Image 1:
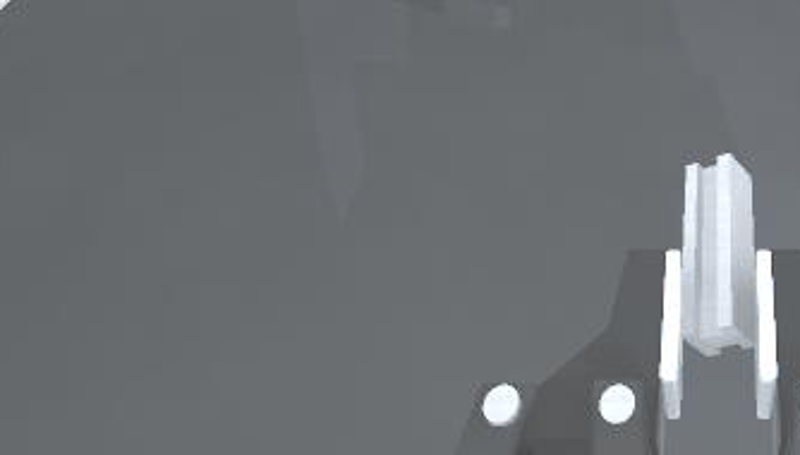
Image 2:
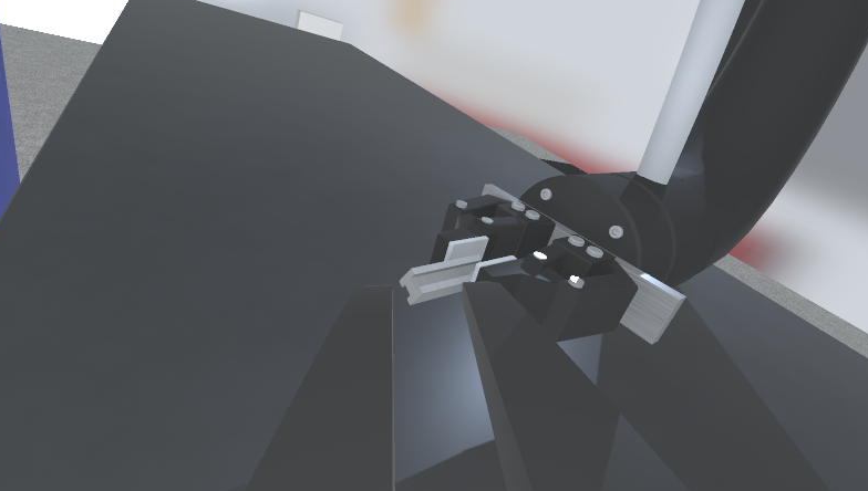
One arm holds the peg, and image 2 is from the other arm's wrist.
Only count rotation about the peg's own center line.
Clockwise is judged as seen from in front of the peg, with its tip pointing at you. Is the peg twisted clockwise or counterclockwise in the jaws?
clockwise
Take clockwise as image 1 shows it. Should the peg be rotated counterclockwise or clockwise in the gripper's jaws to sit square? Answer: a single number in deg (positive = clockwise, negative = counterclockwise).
27.9
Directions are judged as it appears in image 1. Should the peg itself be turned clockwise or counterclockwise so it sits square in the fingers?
clockwise
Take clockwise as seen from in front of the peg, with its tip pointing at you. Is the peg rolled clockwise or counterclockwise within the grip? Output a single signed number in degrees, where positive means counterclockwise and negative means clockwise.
-27.9
